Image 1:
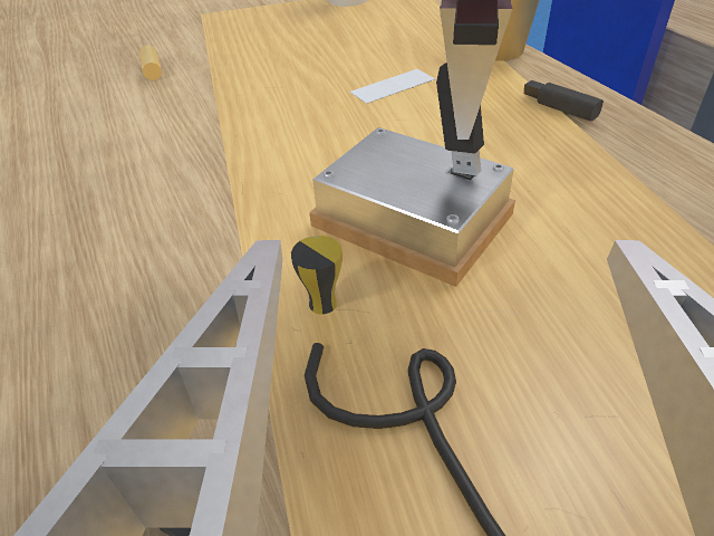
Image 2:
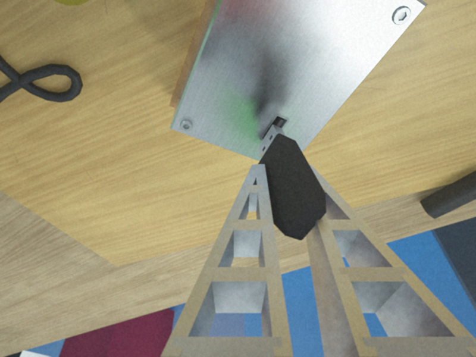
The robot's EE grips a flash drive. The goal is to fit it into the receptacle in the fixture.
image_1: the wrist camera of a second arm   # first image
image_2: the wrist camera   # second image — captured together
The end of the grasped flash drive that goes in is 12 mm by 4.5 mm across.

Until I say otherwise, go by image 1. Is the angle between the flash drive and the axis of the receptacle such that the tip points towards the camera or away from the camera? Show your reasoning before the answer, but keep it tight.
If it were straight, the flash drive would be seen about 57° from end-on
It's seen about 62° from end-on
Its rear end leans 62 - 57 = 5° away from the camera, so its tip points towards the camera
=> towards
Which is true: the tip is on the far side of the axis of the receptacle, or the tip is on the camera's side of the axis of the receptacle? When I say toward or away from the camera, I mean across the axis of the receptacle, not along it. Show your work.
Image 1: tip at [467, 172], receptacle at [461, 174]
Image 2: tip at [269, 138], receptacle at [274, 129]
Let g be the gap along the axis, d the offset away from image 1's camera, and s the offset to the right in image 1
s ≈ 2.8 mm
In image 1 it looks 1.1 mm out along the axis: 0.83 g + 0.55 d = 1.1
In image 2 it looks -2.4 mm across the axis (right is positive): 0.97 d - 0.25 s = -2.4
Solving: g = 2.5 mm, d = -1.8 mm
=> camera's side
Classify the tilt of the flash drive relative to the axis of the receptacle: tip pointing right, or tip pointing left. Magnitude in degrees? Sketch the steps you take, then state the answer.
Tip at [467, 172]
10 mm back along its center line: [465, 152]
If it were straight, that would be at [469, 152]
The difference has a component of 4.3 px left
At about 2.29 px/mm, that's 4.3 / 2.29 = 1.9 mm
Its rear end leans asin(1.9 / 10) = 11° that way, so its tip points right
=> right, 11 degrees
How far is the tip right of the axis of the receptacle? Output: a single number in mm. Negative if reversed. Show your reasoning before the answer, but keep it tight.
Tip at [467, 172], receptacle at [461, 174]
Gap along the axis ≈ 2.5 mm
Pushed straight in, it lands at [466, 176]
Its miss has a component of 6.2 px right
Scale that way ≈ 2.21 px/mm
Offset = 6.2 / 2.21 = 2.8 mm
=> 2.8
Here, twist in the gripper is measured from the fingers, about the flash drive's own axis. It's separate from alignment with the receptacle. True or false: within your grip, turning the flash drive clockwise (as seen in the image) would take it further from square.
True
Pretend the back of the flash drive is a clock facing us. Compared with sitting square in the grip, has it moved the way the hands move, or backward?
It has moved the way the hands move, 27°.
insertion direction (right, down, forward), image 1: [0.05, 0.73, 0.68]
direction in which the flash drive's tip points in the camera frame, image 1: [0.21, 0.79, 0.57]
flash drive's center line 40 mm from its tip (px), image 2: [295, 202]
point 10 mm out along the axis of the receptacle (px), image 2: [276, 145]
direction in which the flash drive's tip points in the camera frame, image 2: [-0.09, -0.57, 0.82]
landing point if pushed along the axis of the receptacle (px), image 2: [269, 134]
